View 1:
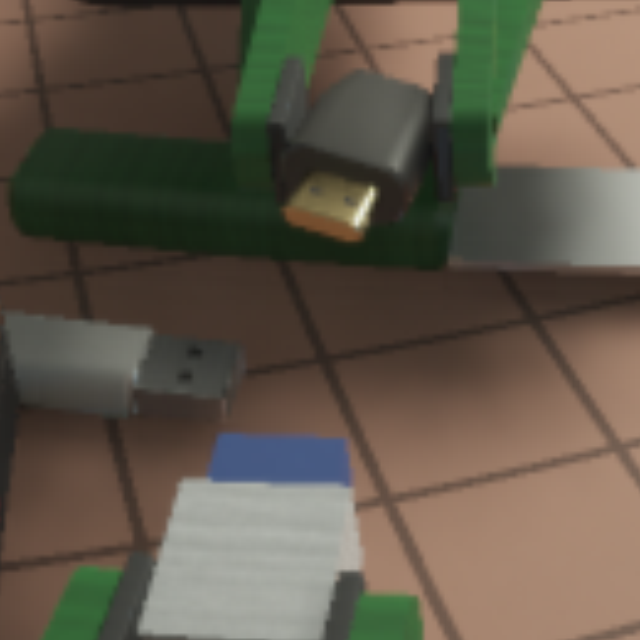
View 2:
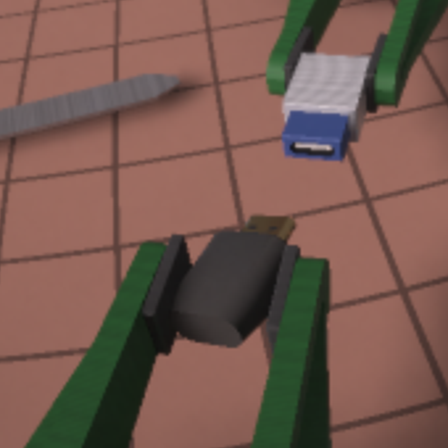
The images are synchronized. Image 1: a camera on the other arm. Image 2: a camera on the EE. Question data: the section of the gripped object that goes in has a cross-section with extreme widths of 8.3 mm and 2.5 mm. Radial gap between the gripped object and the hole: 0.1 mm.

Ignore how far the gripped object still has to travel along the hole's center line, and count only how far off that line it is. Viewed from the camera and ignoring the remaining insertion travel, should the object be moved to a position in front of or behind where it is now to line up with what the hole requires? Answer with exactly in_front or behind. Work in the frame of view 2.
behind
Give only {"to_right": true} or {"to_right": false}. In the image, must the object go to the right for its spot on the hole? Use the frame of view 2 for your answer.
{"to_right": true}
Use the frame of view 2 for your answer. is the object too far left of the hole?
yes
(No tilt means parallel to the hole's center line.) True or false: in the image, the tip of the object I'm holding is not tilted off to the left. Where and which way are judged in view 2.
True
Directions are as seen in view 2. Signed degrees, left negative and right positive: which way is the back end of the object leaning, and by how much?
-10°
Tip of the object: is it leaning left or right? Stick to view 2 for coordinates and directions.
Right.
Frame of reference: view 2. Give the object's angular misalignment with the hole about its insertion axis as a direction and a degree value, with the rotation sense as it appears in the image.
anticlockwise 13 deg
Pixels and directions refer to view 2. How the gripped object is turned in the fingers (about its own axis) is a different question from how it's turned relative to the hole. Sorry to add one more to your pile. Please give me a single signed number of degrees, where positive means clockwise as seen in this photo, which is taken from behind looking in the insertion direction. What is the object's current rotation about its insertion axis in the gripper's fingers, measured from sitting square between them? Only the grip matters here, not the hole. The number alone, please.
-13
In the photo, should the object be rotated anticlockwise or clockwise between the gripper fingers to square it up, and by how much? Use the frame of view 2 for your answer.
It should be rotated 13° clockwise between the fingers.
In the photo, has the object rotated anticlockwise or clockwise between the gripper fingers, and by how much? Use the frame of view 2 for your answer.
It has rotated 13° anticlockwise between the fingers.
